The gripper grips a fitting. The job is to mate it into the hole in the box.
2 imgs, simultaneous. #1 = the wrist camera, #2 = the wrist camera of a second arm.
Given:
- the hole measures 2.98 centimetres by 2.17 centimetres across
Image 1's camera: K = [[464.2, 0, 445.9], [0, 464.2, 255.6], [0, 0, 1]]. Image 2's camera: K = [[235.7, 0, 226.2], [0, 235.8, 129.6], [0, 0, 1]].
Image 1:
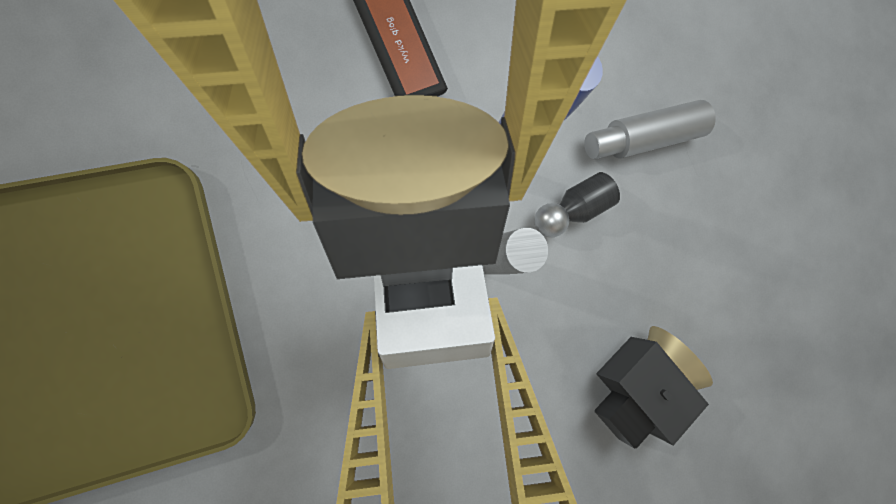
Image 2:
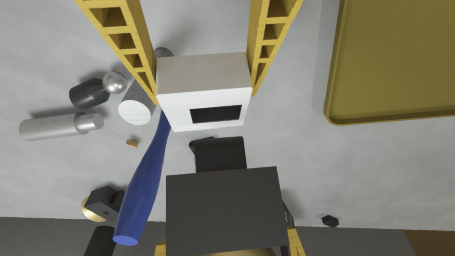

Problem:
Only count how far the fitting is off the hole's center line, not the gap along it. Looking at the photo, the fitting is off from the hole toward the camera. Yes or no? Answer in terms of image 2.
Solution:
No
